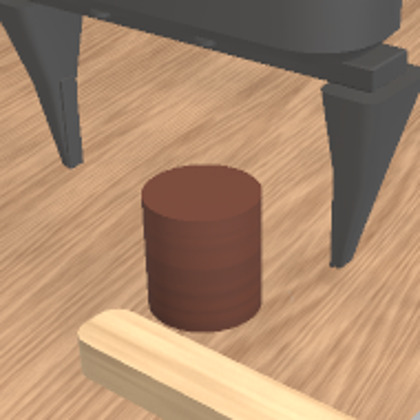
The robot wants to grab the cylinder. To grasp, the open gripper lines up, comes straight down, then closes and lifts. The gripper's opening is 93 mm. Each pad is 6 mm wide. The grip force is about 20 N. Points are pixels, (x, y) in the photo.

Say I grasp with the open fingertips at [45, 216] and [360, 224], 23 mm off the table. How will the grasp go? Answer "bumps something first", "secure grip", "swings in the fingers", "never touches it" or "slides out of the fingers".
secure grip
